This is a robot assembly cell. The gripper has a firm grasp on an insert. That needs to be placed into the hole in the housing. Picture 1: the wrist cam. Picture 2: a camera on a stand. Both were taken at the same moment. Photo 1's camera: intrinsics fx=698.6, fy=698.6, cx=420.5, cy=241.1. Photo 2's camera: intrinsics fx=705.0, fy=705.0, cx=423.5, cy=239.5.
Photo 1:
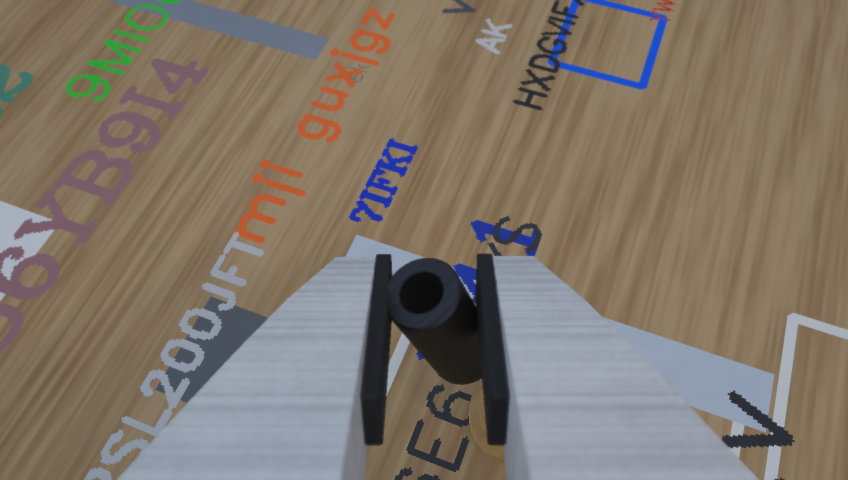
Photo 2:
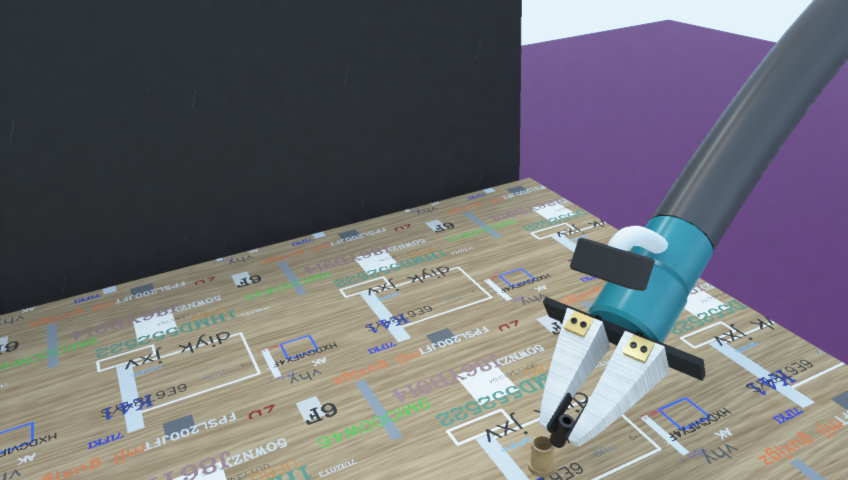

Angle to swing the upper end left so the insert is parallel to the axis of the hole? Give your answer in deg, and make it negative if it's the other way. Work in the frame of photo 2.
+13.7
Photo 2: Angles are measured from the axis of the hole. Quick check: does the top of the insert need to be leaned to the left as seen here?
Yes.
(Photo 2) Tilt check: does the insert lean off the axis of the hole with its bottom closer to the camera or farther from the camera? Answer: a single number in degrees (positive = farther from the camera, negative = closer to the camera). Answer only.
+8.7
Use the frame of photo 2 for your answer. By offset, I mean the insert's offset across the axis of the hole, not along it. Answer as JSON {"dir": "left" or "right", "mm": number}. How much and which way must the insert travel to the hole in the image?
{"dir": "left", "mm": 10.3}
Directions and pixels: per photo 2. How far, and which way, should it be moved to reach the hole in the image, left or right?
10.3 mm left
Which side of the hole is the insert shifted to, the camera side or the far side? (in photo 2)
The camera side, 7.9 mm.
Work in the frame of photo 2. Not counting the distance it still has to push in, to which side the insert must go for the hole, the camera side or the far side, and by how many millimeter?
To the far side, 7.9 mm.
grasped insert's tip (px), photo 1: (463, 352)
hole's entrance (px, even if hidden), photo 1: (531, 380)
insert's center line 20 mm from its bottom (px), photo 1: (430, 305)
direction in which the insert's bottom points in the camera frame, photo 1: [0.30, 0.48, 0.83]
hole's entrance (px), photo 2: (542, 443)
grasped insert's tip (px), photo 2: (557, 441)
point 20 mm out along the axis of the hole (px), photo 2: (543, 422)
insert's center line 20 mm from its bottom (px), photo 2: (565, 424)
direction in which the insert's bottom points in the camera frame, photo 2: [-0.16, 0.76, 0.63]
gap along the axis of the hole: 11.0 mm
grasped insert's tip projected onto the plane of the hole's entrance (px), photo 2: (556, 452)
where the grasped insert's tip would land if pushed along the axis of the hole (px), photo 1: (461, 373)
